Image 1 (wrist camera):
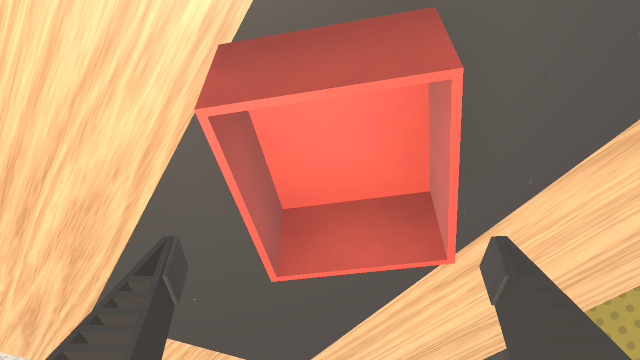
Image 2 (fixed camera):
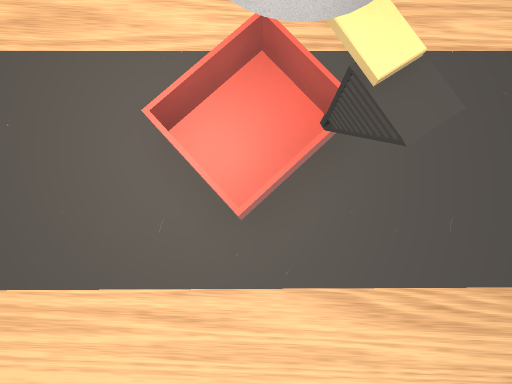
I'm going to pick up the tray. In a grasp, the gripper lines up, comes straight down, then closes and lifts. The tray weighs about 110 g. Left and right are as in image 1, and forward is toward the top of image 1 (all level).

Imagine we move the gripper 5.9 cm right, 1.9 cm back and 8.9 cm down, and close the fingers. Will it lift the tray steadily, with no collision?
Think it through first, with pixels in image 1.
Open fingertips: (344, 138) and (543, 137)
Their height above the table: 1.7 cm
Way in: clear.
The fingers overlap it by 3.9 cm from their tips.
Width at the pads: 0.5 cm
Once gripped, the pads press on it head-on.
Weight: about 110 g
Center of mass: (343, 152), 4.9 cm horizontally from the middle of where it's gripped
The pads can hold that.
Answer: Yes

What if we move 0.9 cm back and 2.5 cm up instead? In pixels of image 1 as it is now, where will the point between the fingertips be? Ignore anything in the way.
(334, 333)

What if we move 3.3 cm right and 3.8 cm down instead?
(414, 176)

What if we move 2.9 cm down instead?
(332, 191)

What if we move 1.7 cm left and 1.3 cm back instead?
(285, 273)
